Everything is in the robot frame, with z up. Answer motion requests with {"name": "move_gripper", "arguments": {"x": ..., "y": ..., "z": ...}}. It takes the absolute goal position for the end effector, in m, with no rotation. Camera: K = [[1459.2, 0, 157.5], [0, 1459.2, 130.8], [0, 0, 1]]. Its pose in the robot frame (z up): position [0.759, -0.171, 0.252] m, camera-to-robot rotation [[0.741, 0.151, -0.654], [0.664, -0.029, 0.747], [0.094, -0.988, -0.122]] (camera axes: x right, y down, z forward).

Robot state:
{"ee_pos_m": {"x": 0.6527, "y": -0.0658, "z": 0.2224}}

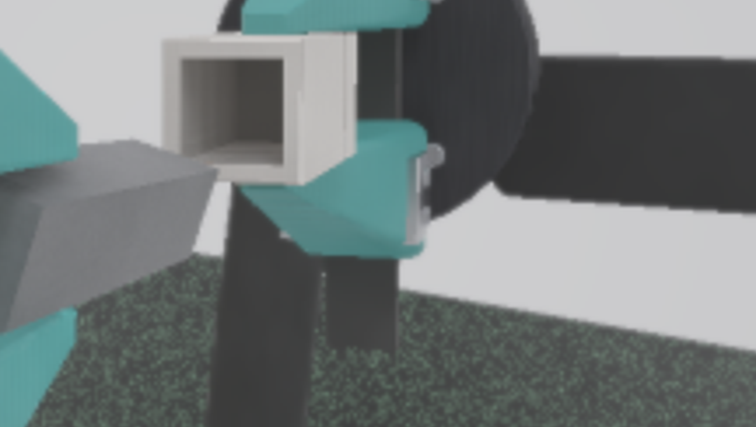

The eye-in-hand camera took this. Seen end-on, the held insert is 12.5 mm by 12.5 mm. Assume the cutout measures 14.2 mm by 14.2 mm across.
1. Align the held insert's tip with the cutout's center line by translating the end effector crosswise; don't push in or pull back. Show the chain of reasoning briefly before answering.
Now at {"x": 0.6527, "y": -0.0658, "z": 0.2224}
Move by {"x": 0.0069, "y": 0.0033, "z": 0.0125}
x: 0.6527 + 0.0069 = 0.6596
y: -0.0658 + 0.0033 = -0.0625
z: 0.2224 + 0.0125 = 0.2349
So: {"name": "move_gripper", "arguments": {"x": 0.6596, "y": -0.0625, "z": 0.2349}}
